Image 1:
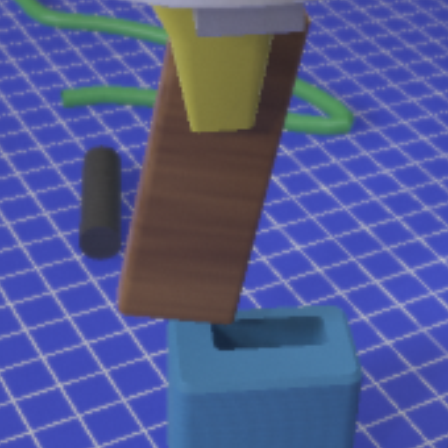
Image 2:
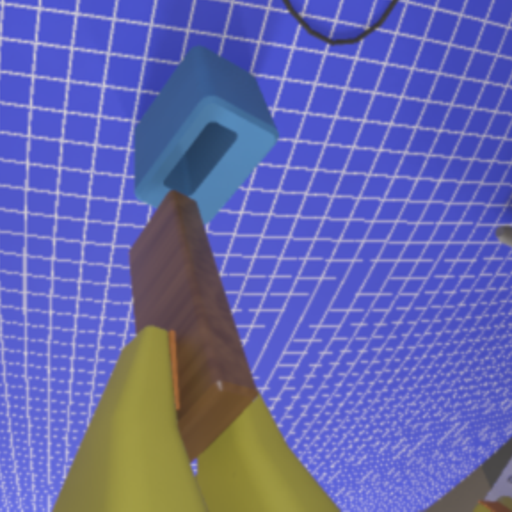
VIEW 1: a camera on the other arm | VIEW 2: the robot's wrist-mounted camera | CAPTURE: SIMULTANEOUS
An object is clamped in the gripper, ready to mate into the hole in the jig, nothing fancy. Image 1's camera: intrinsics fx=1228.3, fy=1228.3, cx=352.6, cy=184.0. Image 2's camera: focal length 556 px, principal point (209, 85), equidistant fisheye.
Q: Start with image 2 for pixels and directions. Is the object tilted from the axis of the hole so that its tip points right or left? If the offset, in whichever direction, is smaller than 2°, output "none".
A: left
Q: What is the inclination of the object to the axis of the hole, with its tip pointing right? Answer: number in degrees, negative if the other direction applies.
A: -4
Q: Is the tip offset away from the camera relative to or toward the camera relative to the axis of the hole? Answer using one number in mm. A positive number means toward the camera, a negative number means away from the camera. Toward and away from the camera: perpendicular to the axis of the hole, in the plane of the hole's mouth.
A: -17
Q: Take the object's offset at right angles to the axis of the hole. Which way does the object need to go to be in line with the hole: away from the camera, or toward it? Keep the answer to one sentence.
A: It needs to go toward the camera.
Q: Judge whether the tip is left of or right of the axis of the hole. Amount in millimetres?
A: left, 14 mm
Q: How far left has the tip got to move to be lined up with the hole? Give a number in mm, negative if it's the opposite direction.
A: -14
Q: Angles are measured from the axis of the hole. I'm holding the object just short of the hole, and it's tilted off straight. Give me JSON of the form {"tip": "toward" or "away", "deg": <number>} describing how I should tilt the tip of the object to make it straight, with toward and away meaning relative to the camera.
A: {"tip": "toward", "deg": 10}
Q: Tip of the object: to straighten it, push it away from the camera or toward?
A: Toward
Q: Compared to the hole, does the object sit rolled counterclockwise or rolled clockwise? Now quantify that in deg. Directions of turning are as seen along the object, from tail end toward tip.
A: 0°
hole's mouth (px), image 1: (269, 332)
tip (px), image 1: (175, 310)
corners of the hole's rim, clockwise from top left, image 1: (209, 321), (322, 315), (329, 344), (214, 351)
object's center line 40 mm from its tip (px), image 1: (209, 158)
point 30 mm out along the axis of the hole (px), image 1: (276, 228)
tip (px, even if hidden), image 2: (161, 227)
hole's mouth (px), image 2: (199, 160)
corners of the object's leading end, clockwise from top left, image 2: (171, 191), (193, 201), (153, 260), (131, 251)
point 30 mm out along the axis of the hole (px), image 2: (212, 228)
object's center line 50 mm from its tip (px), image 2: (183, 340)
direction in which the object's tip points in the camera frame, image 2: [-0.17, -0.30, 0.94]
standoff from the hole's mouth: 8 mm
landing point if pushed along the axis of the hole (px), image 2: (160, 209)
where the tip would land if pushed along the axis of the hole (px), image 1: (174, 337)
